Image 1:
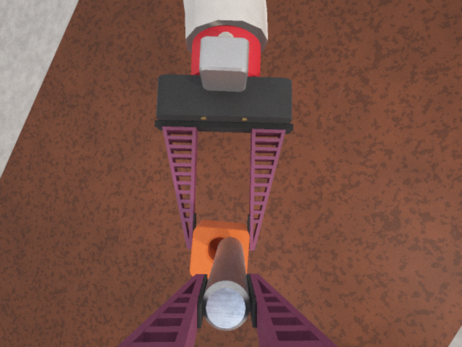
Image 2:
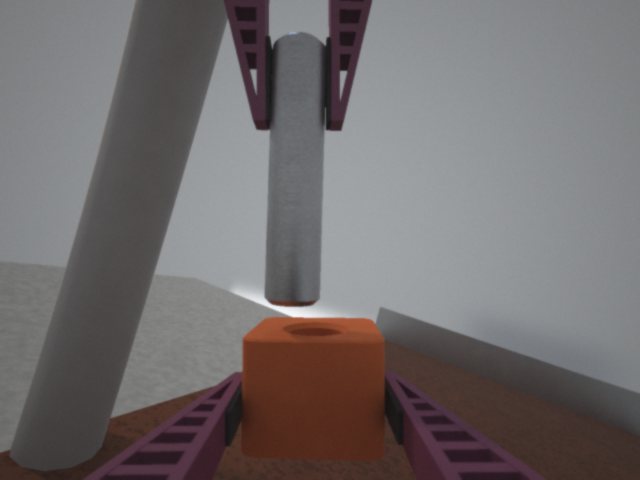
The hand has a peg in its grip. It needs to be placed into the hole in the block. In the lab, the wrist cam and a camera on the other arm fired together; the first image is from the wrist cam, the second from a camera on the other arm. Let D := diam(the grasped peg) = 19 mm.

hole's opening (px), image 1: (219, 250)
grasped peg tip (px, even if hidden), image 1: (230, 249)
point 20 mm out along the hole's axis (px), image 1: (218, 257)
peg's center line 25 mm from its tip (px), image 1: (229, 258)
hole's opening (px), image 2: (315, 328)
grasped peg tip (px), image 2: (292, 303)
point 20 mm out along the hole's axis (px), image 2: (316, 271)
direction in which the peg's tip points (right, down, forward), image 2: [-0.03, 1.00, -0.04]
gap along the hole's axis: 9.2 mm
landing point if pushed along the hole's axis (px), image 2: (291, 330)
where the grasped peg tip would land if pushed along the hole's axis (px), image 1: (230, 246)
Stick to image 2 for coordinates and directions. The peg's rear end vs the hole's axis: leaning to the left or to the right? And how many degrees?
1° right
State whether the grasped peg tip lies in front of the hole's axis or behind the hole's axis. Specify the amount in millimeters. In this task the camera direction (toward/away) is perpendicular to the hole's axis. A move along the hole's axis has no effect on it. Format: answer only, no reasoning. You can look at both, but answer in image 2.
3.2 mm in front
